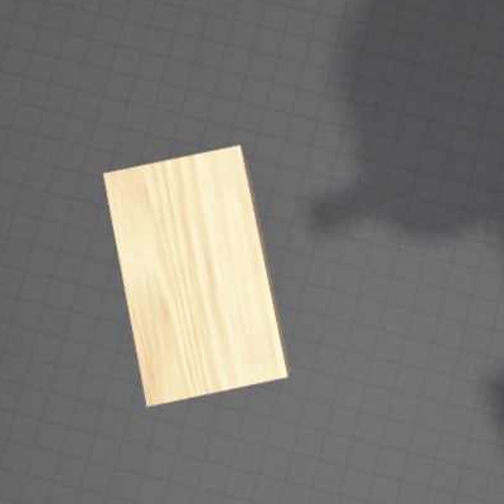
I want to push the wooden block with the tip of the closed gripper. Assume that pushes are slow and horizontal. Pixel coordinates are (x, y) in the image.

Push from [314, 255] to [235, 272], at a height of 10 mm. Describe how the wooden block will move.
It slides along with almost no turn.
